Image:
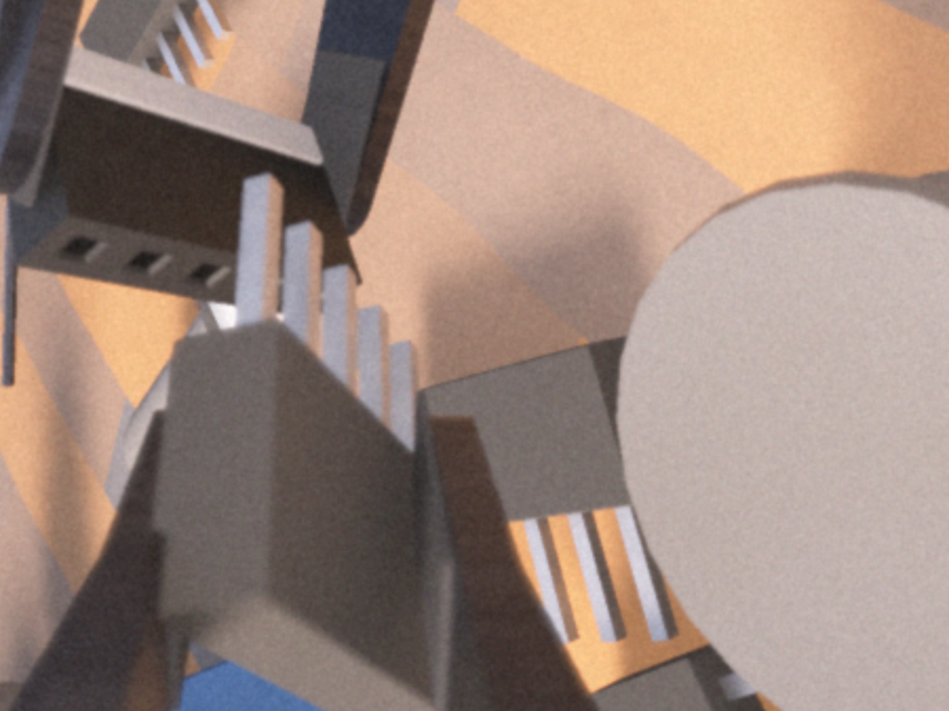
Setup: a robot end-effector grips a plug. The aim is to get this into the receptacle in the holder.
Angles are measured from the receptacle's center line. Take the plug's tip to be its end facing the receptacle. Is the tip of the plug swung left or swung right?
It's swung right.

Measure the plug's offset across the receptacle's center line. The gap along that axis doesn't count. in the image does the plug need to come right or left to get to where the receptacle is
left

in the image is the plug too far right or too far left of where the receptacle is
too far right

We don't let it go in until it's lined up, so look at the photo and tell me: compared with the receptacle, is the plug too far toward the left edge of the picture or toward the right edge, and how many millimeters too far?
Toward the right edge, 13.2 mm

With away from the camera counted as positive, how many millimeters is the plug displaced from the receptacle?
-10.3 mm

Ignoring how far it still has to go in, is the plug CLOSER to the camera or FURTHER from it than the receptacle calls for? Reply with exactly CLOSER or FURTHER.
CLOSER

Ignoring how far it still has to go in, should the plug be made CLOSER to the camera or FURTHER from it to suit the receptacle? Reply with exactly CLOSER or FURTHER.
FURTHER

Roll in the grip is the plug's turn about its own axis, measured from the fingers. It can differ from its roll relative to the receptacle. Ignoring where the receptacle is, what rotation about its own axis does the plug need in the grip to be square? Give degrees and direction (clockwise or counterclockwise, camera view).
26.1° clockwise

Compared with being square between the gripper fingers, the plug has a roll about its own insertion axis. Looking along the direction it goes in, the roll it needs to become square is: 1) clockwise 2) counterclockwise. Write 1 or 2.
1

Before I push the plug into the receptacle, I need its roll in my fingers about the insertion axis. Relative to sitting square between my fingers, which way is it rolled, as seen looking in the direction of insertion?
Counterclockwise

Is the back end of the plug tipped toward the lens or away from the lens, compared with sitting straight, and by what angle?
Toward the lens, 5.1°

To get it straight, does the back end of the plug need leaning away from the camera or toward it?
Away from the camera

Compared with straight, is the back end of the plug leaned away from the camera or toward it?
Toward the camera

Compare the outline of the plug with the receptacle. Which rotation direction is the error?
Clockwise
